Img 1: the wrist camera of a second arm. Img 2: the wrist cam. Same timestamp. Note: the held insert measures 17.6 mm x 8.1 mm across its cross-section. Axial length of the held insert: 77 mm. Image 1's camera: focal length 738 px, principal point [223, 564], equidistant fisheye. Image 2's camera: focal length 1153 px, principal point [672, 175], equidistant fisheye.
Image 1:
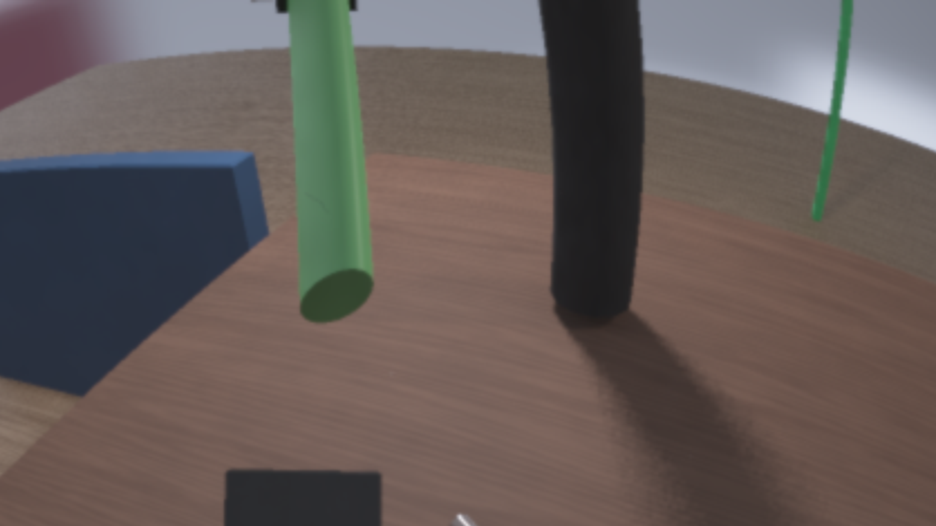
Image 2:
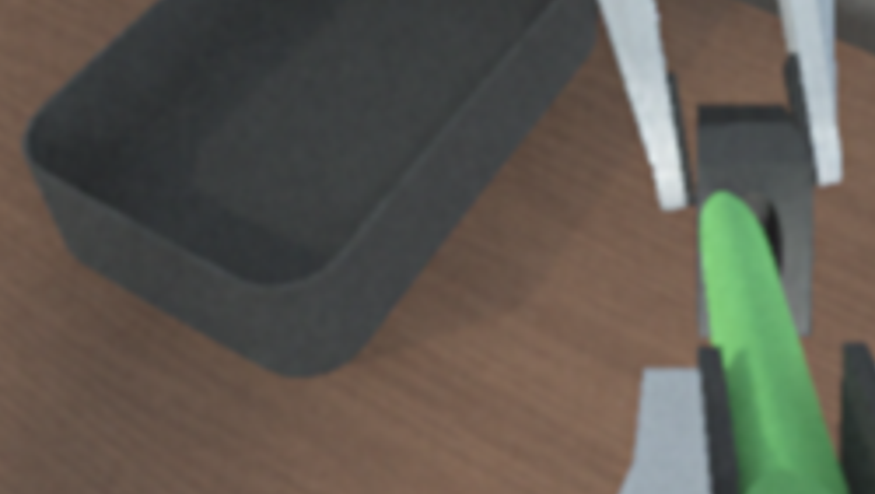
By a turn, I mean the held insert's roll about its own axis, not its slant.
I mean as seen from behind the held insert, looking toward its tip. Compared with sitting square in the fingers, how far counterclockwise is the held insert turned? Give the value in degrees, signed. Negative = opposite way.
+17
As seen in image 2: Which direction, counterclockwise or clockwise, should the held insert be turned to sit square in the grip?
Clockwise
